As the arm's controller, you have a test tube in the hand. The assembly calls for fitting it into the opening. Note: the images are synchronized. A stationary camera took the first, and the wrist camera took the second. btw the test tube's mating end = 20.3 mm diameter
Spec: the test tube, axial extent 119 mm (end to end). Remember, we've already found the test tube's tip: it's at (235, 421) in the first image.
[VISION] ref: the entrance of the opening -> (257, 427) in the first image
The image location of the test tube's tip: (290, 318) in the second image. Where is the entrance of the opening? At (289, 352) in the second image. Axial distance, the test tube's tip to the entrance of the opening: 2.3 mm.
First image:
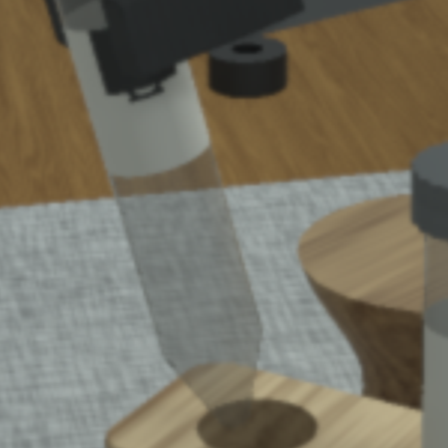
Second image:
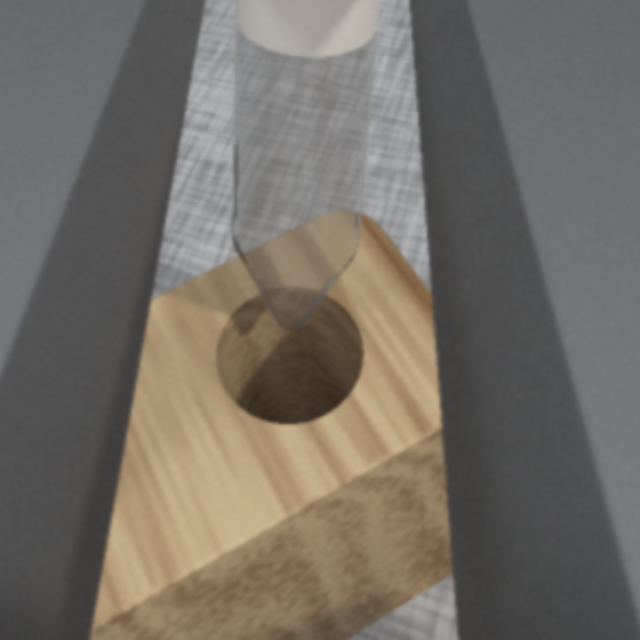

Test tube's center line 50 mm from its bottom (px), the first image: (170, 196)
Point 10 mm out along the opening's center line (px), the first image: (256, 382)
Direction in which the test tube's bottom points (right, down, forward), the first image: [0.25, 0.89, 0.37]
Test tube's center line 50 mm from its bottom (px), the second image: (303, 69)
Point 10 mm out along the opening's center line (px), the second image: (283, 317)
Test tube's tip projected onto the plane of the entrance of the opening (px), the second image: (292, 326)
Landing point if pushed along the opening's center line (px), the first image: (236, 432)

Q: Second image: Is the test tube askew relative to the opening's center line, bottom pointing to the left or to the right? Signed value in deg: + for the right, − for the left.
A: -9

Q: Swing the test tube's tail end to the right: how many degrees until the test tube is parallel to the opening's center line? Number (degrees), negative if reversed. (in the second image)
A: -9

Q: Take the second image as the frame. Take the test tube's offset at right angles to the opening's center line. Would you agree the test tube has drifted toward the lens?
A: No

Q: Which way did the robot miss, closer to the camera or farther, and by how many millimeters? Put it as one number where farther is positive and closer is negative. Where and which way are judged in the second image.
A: +4.5 mm

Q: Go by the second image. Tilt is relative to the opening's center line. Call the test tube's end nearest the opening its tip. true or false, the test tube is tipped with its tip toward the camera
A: true

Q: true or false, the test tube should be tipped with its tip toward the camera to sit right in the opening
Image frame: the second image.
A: false

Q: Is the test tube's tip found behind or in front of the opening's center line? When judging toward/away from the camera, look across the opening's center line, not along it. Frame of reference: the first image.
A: In front

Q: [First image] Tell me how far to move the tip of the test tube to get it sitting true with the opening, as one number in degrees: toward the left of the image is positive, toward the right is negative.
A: 13°

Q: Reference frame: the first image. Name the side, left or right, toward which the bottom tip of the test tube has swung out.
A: right
